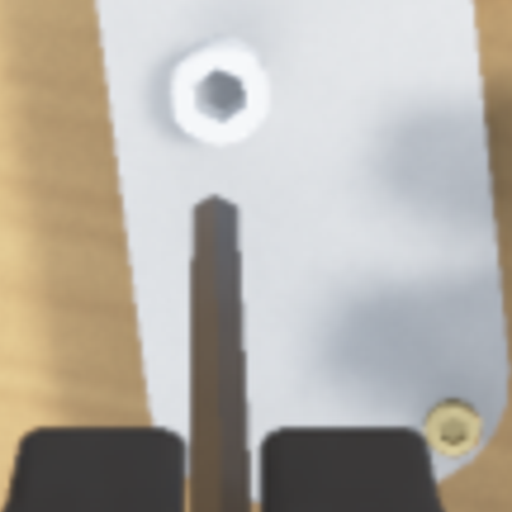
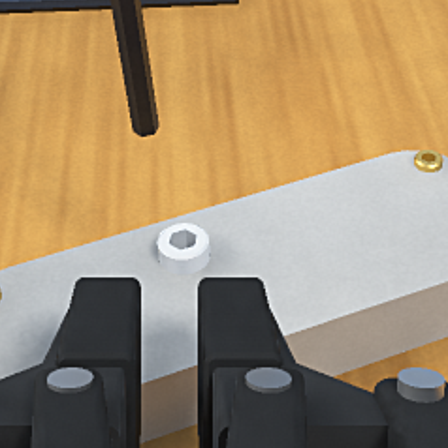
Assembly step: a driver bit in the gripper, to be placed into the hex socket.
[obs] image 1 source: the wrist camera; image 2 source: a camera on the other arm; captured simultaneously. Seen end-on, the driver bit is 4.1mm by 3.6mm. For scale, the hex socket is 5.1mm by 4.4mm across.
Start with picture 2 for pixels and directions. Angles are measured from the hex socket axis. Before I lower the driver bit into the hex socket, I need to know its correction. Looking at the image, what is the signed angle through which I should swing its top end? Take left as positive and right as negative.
-2°
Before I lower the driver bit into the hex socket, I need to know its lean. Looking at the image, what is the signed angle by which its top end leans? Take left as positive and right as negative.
2°
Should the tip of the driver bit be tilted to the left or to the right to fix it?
The tip should be tilted to the left.
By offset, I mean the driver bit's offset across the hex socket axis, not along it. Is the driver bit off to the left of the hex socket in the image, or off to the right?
It's off to the left.
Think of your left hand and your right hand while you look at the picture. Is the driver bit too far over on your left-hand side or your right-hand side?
It's too far over on the left-hand side.
